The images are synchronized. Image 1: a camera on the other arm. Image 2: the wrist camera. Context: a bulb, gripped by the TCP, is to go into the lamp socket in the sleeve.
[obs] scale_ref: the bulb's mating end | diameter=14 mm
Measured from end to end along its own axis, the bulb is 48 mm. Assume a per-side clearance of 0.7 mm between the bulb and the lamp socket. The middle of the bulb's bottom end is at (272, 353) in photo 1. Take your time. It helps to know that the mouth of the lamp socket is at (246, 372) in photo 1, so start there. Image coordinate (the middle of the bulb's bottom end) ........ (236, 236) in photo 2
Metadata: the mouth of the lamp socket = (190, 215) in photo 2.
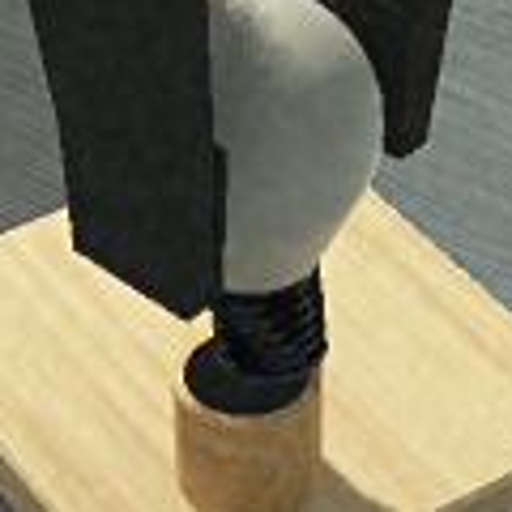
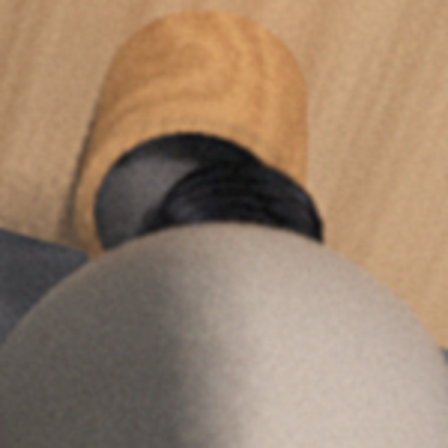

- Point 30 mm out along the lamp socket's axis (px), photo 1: (242, 174)
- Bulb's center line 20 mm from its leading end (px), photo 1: (254, 215)
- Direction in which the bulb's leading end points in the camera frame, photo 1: [0.11, 0.80, 0.59]
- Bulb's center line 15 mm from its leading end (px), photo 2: (229, 341)
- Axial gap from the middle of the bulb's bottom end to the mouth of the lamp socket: 1 mm
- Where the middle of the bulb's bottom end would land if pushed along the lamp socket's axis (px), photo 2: (237, 228)
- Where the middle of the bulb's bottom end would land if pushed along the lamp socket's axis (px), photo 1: (273, 359)
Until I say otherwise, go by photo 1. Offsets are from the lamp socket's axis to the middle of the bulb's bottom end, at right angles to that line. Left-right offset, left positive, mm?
-3 mm
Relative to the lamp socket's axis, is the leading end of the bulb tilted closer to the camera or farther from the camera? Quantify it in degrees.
6° closer
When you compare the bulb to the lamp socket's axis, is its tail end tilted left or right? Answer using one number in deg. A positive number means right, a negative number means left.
-6
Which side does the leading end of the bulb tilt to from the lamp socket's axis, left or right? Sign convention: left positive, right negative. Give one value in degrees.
-6
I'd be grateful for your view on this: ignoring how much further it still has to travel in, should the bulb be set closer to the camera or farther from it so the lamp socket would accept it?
closer
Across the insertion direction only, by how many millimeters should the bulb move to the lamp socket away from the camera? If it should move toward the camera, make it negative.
-2 mm
